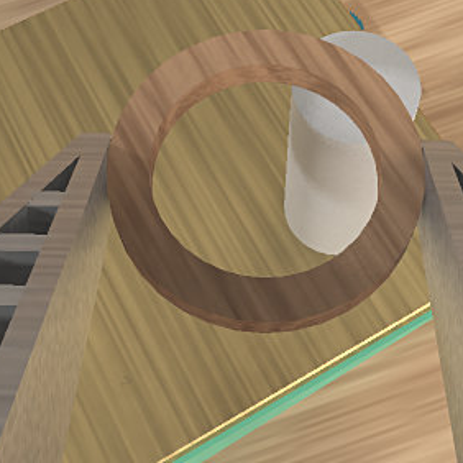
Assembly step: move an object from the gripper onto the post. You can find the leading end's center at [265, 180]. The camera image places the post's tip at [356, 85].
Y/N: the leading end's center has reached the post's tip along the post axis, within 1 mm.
no
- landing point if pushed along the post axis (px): [264, 225]
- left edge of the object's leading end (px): [114, 162]
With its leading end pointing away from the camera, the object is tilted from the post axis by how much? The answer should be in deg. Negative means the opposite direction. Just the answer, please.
0.0
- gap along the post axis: 14.5 mm
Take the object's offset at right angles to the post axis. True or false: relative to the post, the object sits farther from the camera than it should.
False
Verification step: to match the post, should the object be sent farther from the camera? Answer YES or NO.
YES
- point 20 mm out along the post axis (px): [370, 5]
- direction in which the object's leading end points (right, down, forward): [0.00, 0.50, 0.87]
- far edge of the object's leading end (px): [283, 49]
